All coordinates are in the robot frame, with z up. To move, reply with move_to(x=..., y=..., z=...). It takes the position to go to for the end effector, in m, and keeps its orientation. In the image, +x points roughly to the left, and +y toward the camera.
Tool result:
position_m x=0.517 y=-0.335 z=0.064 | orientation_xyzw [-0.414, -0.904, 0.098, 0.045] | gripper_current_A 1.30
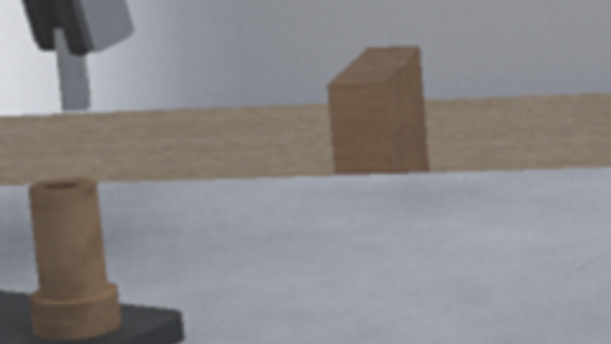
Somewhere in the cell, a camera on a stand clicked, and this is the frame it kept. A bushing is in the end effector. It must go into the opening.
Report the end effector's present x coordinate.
0.517 m
